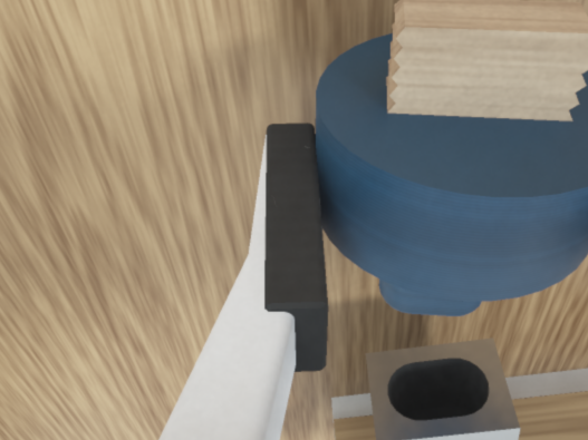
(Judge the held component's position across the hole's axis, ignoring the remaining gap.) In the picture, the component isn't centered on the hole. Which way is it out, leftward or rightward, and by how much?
Leftward, 0.9 mm

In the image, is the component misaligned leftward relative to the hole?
Yes

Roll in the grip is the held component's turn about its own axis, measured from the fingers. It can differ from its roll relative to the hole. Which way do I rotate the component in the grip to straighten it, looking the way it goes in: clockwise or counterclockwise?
counterclockwise

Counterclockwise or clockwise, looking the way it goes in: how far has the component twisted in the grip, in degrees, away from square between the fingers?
clockwise, 7 degrees

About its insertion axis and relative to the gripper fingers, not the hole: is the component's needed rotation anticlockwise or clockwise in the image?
anticlockwise

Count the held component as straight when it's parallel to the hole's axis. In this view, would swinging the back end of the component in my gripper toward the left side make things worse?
No

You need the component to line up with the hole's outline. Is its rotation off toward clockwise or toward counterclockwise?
It's off toward clockwise.

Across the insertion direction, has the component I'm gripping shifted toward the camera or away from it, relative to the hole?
It has shifted away from the camera.

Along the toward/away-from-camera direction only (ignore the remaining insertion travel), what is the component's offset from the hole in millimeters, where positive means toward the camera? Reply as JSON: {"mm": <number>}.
{"mm": -3.9}

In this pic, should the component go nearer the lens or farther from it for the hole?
Nearer
